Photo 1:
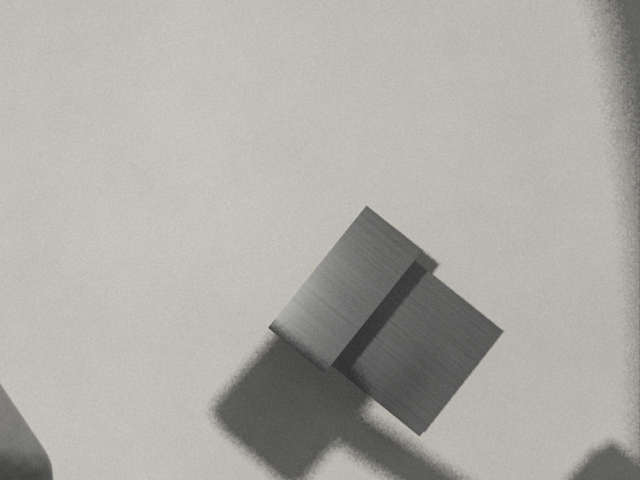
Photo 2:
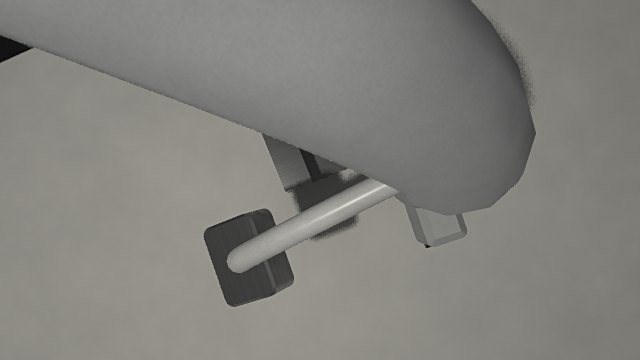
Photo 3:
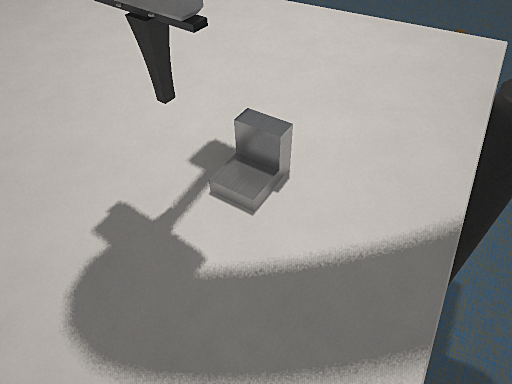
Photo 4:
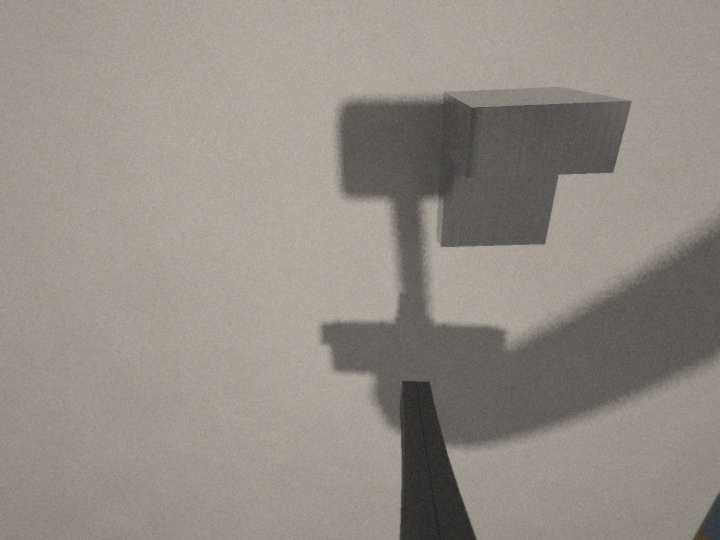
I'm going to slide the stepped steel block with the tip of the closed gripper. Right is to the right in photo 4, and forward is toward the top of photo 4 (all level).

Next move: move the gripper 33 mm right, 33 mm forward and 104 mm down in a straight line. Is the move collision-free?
No.
